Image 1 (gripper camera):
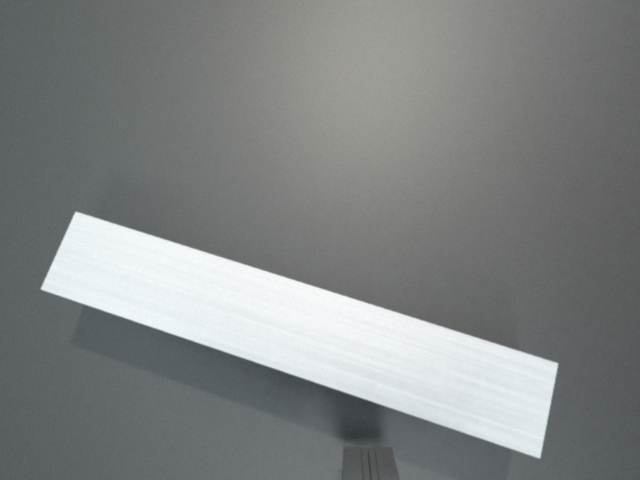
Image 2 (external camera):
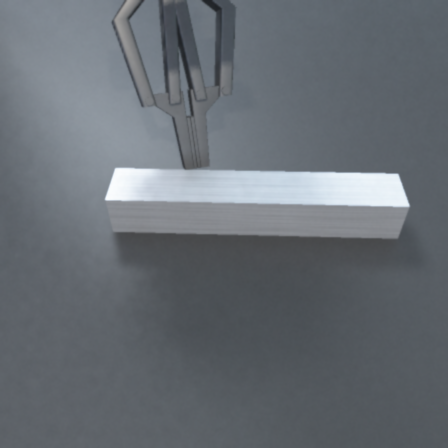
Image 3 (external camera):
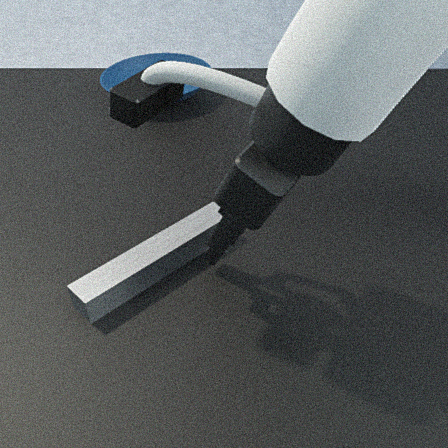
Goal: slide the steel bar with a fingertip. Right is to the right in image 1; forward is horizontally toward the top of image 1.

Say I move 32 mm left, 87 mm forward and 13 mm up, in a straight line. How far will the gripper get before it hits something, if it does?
About 16 mm

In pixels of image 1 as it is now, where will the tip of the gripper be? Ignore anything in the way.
(267, 184)

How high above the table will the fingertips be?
24 mm

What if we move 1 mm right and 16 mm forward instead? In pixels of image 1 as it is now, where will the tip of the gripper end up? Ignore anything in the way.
(369, 408)

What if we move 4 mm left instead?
(353, 463)
